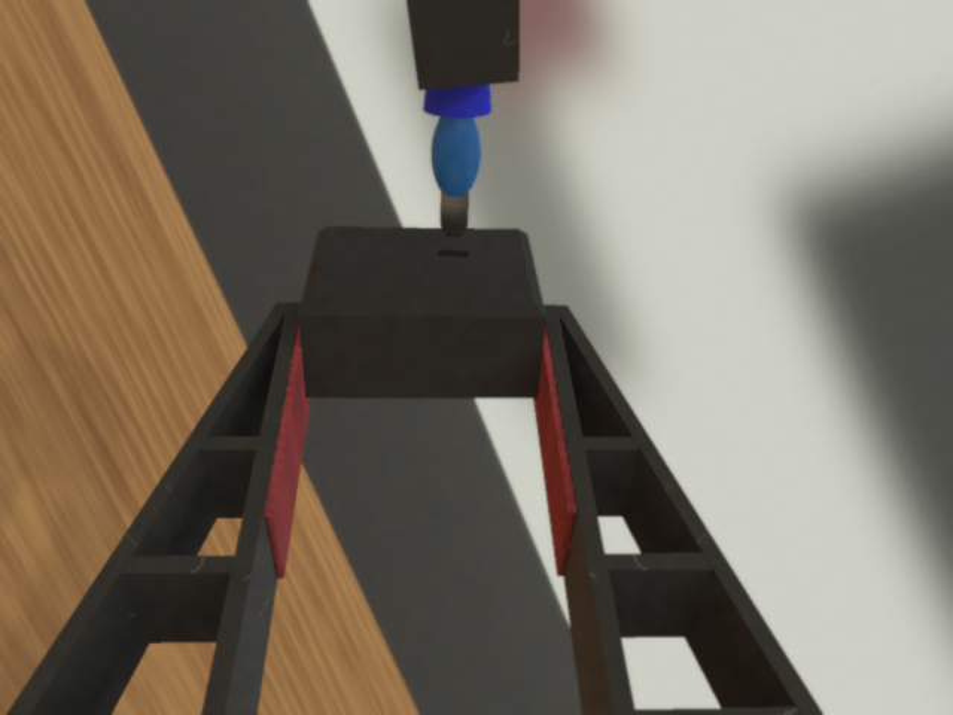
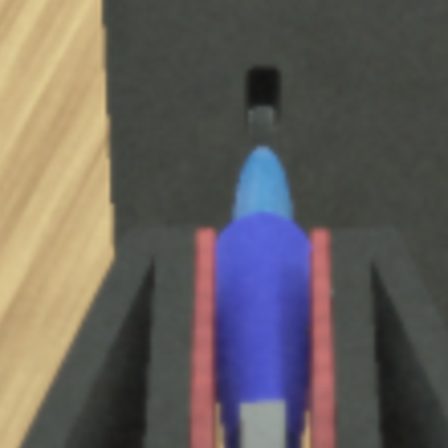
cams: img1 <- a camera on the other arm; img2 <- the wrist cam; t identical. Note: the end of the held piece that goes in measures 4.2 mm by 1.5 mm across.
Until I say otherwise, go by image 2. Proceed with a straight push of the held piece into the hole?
Yes. It's lined up and straight, so guide it straight in.
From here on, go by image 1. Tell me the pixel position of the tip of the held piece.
(453, 235)
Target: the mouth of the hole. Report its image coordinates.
(453, 253)
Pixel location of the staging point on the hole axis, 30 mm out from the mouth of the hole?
(458, 50)
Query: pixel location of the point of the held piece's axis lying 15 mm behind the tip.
(456, 139)
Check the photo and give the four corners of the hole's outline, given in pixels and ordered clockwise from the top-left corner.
(437, 249), (468, 250), (469, 256), (437, 256)
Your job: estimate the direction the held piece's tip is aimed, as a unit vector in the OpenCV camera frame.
[-0.03, 0.83, 0.56]
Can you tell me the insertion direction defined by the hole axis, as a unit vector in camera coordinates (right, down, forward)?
[-0.03, 0.83, 0.56]
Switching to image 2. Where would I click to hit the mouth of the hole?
(262, 99)
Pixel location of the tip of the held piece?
(262, 120)
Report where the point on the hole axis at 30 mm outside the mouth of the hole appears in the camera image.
(263, 358)
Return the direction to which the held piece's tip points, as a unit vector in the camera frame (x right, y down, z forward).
[-0.05, -0.59, 0.80]
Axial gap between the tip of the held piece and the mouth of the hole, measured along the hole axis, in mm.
3 mm
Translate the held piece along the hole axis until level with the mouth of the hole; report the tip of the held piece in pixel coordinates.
(262, 99)
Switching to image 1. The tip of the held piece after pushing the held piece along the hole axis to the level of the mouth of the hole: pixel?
(453, 253)
